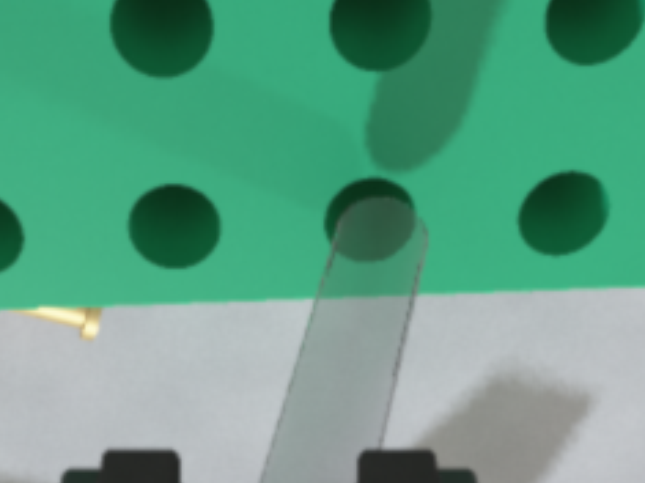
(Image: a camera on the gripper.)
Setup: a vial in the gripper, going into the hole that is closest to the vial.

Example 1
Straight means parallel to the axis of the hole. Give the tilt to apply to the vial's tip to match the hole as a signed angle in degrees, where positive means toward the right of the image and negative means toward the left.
-16.9°
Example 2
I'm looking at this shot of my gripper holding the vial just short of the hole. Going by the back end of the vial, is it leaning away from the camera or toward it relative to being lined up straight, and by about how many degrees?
Away from the camera, 3.0°
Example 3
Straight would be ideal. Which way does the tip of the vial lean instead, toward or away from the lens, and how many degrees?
Toward the lens, 3.0°
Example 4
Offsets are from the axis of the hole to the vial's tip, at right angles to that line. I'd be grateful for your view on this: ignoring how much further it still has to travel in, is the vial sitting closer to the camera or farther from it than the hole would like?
closer
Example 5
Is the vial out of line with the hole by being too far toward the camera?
Yes
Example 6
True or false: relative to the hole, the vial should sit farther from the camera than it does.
True
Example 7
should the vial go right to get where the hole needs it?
no
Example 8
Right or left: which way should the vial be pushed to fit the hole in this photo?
It should be pushed to the left.
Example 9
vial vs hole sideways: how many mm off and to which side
1 mm, right
